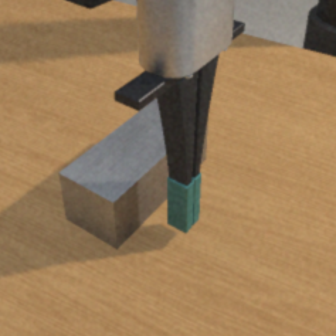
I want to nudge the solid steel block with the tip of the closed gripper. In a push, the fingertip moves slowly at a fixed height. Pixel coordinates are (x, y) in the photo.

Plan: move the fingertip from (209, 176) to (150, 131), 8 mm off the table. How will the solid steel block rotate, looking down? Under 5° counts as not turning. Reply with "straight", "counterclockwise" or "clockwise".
counterclockwise
